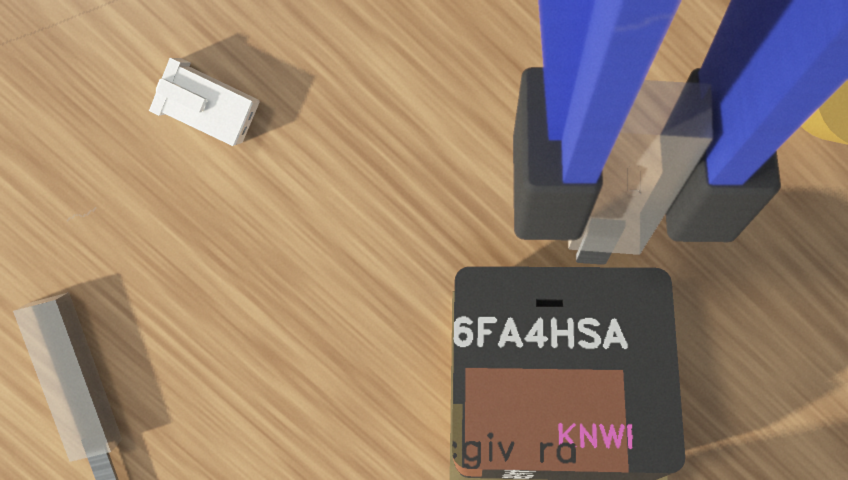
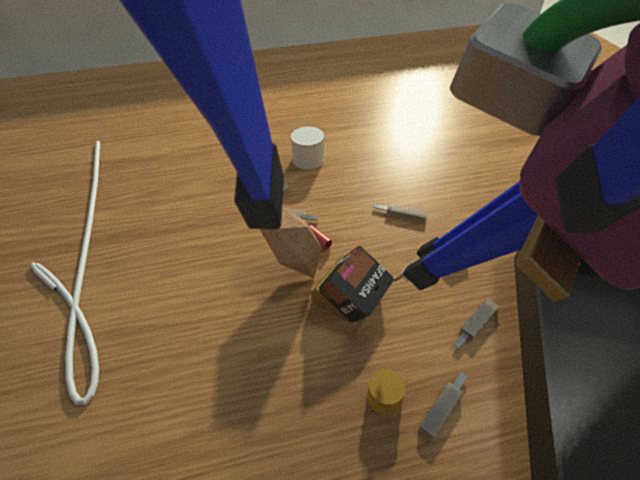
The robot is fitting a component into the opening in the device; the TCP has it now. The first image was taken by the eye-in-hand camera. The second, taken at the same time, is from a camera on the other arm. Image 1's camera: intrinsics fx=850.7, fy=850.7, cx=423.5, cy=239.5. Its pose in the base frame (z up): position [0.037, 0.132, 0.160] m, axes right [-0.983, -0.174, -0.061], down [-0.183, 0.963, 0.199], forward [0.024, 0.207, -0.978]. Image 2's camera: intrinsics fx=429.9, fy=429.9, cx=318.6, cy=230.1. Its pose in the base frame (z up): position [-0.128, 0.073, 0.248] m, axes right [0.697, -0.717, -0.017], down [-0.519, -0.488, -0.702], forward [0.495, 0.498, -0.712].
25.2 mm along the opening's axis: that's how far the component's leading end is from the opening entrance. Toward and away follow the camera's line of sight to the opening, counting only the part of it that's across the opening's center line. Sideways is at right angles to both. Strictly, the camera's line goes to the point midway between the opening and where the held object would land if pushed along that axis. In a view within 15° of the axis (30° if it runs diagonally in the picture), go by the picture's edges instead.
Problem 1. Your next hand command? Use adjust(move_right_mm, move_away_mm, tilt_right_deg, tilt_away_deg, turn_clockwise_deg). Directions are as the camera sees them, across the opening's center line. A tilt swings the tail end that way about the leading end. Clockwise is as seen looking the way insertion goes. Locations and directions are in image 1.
adjust(-3.7, -0.3, -1, 0, -4)
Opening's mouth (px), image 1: [549, 302]
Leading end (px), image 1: [590, 261]
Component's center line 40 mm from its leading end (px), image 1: [651, 130]
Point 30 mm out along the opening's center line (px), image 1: [568, 243]
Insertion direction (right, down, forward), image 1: [0.06, 0.34, 0.94]
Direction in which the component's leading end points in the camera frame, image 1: [0.03, 0.34, 0.94]
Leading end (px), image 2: [394, 279]
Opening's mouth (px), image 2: [376, 288]
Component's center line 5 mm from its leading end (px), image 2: [399, 276]
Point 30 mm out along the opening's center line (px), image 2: [403, 274]
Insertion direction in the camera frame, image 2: [-0.42, 0.40, 0.82]
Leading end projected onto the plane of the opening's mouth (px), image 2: [373, 291]
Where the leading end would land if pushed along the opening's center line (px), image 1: [571, 308]
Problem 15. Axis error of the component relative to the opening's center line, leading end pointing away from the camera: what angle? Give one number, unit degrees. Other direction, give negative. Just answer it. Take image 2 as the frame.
1
